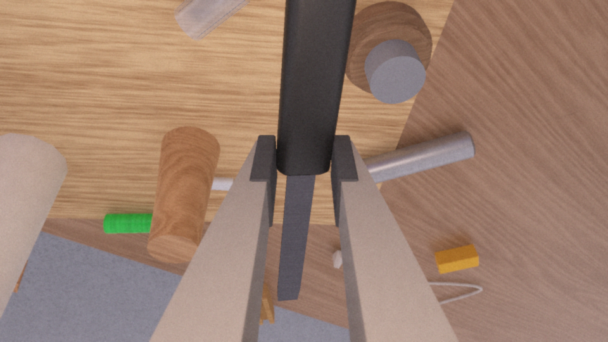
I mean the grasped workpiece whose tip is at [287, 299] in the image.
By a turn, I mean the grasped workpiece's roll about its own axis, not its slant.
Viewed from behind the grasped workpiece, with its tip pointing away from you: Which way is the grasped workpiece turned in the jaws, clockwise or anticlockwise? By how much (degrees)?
10 degrees anticlockwise
